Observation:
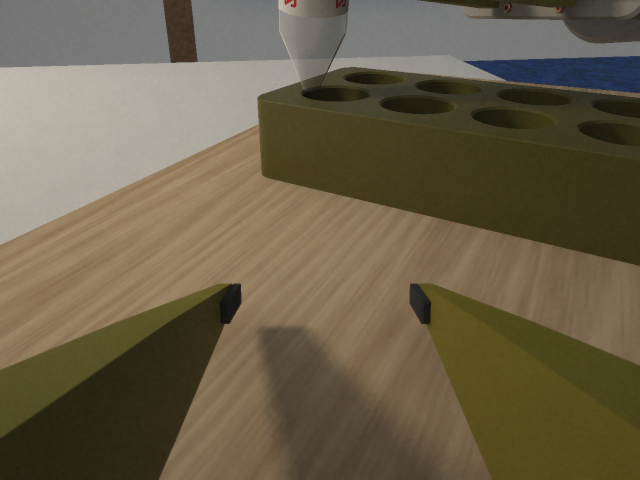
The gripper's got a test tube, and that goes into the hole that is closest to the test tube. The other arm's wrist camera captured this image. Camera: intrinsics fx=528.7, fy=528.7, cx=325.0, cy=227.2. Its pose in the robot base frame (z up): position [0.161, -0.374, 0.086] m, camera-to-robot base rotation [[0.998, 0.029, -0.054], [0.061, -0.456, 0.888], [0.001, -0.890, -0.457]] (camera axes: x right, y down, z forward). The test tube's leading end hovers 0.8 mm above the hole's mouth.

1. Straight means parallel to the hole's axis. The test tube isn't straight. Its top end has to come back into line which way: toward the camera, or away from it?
away

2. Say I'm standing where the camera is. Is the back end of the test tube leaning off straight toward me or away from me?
Toward

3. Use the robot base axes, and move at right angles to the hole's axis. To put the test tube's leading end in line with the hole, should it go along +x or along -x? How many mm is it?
+x, 11.3 mm

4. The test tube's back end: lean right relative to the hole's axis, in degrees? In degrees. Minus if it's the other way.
3

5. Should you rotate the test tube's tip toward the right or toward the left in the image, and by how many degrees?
Toward the right, 3°

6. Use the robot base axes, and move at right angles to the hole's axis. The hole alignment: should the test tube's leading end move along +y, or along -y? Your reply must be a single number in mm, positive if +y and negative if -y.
-4.6

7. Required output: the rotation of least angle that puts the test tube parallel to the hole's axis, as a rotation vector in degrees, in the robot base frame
[-10, -3, 0]

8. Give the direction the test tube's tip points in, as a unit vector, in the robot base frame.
[-0.06, 0.17, -0.98]

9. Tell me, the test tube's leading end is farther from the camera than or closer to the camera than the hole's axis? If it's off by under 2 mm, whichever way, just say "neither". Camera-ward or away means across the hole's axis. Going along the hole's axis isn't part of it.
Farther

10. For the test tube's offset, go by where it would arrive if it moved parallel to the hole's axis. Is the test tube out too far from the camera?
Yes

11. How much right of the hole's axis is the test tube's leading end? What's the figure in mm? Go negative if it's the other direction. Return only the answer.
-11.0

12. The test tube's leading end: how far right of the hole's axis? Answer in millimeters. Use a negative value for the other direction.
-11.0

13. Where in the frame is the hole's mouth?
(336, 92)

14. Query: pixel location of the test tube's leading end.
(311, 88)

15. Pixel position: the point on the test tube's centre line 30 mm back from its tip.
(313, 17)

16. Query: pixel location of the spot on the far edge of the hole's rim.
(335, 85)

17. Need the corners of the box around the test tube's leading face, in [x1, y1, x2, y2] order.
[303, 85, 318, 91]

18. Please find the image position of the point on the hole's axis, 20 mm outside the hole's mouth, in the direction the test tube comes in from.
(336, 44)

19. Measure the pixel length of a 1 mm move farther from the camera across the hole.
0.5

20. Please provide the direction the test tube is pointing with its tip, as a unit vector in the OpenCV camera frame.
[-0.05, 0.79, 0.61]

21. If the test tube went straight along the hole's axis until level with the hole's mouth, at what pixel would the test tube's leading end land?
(311, 90)

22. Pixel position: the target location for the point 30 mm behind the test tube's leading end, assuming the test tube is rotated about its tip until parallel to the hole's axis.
(310, 14)

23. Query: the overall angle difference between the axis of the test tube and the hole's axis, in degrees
10°
